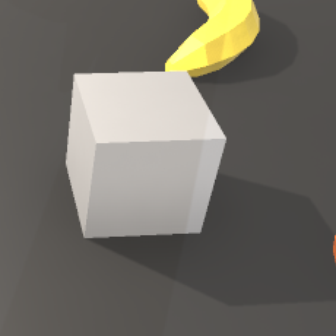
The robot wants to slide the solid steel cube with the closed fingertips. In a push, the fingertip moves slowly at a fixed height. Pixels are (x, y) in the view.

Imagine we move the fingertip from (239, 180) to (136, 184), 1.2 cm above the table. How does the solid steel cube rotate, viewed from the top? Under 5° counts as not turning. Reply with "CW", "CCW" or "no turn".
CW
